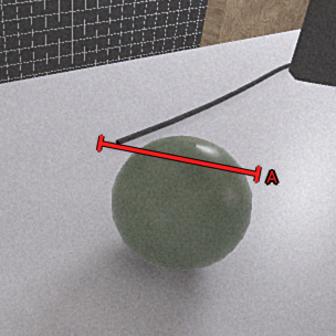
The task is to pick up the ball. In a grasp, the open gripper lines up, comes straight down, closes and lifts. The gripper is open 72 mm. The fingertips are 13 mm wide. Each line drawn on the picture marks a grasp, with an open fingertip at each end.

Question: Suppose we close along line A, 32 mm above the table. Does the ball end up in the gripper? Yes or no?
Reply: No
